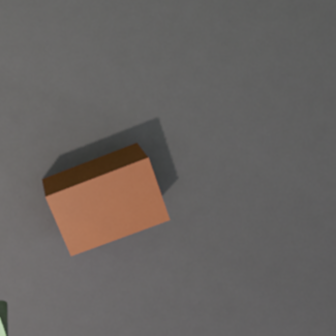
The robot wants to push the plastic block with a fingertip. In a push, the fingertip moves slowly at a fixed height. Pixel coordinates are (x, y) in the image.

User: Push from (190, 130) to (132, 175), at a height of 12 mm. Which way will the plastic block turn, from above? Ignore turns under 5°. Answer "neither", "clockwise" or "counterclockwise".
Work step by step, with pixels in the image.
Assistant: In the image, it goes mostly left.
The center of mass is at (104, 199).
The push's line passes through the center of mass.
Pushing left, through the center of mass, slides it with almost no turn.
Answer: neither
